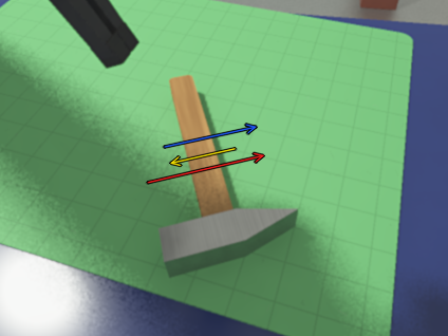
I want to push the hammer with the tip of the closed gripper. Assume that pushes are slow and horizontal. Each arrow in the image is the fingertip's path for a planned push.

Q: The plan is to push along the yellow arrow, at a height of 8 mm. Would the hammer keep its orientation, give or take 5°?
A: No.
